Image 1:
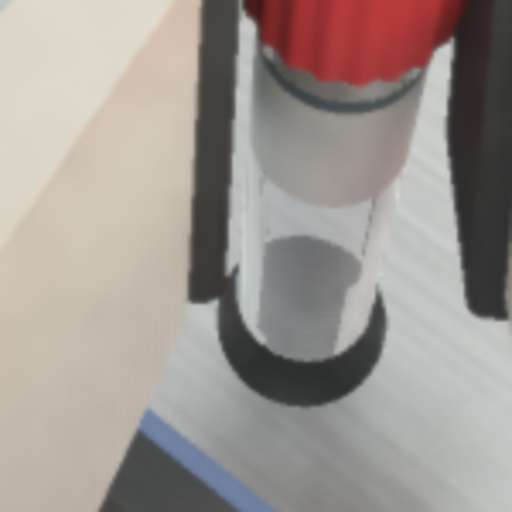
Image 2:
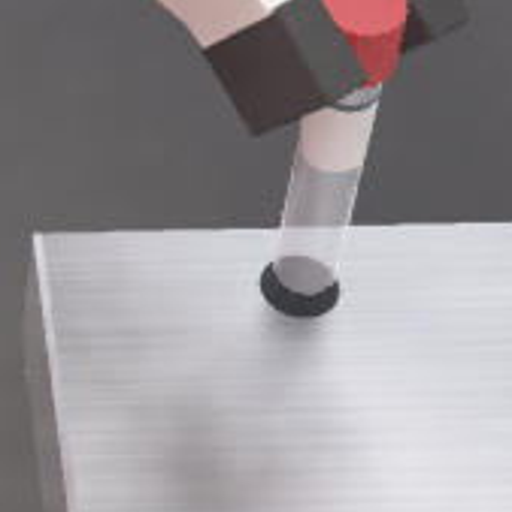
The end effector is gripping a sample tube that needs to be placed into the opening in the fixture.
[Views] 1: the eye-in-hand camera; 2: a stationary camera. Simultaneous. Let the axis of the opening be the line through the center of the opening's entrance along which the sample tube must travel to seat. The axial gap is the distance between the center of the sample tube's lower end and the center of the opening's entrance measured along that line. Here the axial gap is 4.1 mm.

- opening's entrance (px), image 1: (301, 319)
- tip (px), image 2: (304, 270)
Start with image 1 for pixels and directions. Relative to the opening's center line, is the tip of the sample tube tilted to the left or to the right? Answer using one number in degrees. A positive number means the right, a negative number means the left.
0
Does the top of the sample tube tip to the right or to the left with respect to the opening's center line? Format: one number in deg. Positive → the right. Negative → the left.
0
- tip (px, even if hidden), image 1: (304, 296)
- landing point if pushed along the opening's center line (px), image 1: (301, 315)
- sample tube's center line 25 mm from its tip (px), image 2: (327, 165)
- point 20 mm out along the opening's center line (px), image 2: (318, 203)
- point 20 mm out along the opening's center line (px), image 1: (316, 215)
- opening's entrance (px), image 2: (299, 286)
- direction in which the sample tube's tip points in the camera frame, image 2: [0.04, 0.69, 0.72]
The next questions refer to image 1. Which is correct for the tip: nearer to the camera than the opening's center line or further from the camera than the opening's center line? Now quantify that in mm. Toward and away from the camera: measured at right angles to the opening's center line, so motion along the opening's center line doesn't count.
0 mm
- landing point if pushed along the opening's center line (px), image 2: (300, 287)
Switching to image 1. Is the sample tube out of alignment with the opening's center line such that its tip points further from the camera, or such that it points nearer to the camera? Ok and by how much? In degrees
0°
